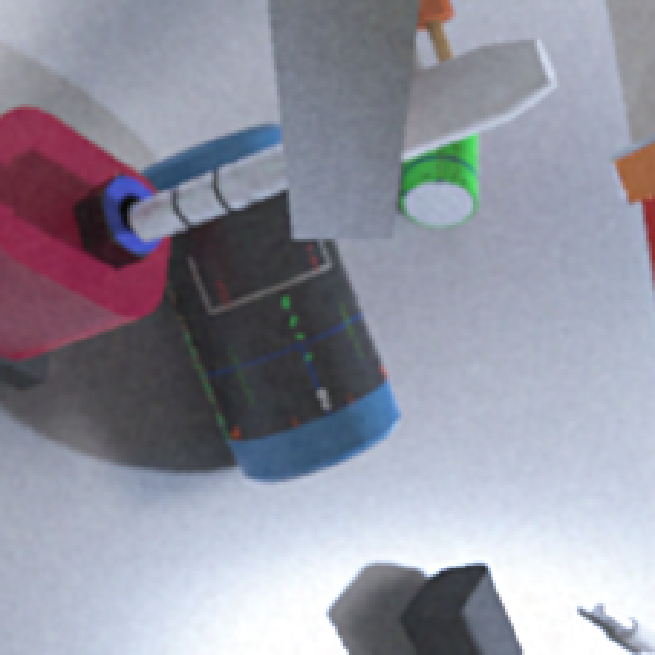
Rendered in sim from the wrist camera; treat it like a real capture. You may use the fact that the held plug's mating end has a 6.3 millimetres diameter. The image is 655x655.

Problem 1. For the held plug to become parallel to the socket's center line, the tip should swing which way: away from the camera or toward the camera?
Away
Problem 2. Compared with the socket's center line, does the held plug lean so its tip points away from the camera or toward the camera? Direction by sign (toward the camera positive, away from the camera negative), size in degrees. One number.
8
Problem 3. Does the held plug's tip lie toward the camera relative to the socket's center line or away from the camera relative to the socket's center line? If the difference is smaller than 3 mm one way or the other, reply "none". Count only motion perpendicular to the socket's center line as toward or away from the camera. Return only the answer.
none
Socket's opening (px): [134, 214]
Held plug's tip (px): [138, 224]
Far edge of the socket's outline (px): [147, 208]
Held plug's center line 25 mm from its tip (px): [271, 171]
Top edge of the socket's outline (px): [125, 194]
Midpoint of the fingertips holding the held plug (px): [343, 169]
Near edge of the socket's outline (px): [121, 220]
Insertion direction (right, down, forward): [-0.83, 0.33, 0.46]
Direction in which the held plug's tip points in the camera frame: [-0.89, 0.34, 0.32]
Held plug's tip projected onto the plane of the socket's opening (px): [132, 227]
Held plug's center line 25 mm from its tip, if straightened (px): [258, 171]
